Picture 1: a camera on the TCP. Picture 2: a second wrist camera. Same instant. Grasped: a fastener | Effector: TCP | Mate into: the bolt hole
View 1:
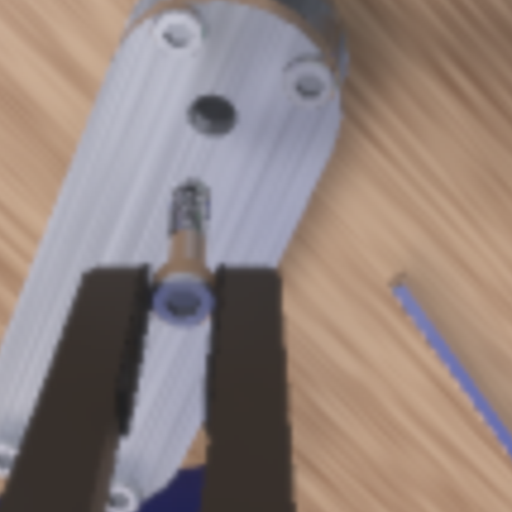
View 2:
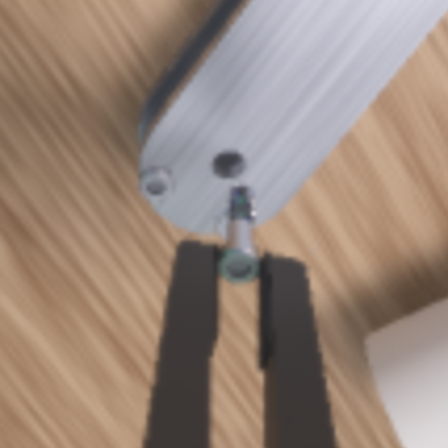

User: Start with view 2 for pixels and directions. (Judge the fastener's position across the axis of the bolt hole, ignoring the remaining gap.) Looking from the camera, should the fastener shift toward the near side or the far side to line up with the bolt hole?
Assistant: Far side
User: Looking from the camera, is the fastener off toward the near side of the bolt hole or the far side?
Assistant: Near side
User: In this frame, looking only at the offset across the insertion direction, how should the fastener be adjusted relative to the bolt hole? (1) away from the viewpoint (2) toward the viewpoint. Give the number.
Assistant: 1
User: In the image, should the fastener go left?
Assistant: Yes
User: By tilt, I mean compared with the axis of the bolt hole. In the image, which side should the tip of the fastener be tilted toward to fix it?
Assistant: Left
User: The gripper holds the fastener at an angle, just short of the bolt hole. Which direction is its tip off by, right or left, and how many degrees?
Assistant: Right, 6 degrees
